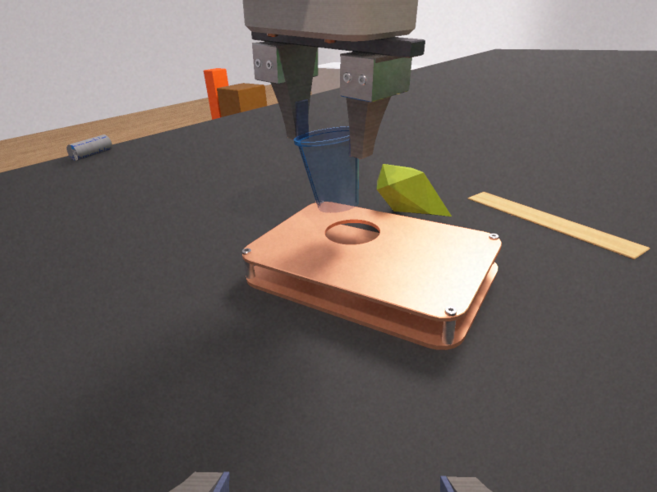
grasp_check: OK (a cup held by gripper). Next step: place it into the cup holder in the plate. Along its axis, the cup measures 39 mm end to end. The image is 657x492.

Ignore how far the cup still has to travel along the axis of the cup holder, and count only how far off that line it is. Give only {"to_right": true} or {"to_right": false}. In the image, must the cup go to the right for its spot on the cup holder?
{"to_right": true}
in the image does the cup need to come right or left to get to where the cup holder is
right
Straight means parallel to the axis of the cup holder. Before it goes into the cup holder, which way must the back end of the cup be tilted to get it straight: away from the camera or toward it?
The back end must be tilted 4° toward the camera.
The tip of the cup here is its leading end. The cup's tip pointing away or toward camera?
toward
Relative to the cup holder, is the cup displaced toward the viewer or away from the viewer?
Toward the viewer
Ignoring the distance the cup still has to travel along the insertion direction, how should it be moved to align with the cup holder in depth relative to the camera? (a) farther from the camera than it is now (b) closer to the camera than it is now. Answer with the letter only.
a
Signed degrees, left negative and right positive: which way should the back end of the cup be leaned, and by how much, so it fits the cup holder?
+6°
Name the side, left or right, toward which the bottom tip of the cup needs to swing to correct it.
left
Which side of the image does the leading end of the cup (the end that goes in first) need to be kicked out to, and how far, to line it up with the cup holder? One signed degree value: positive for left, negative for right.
6°
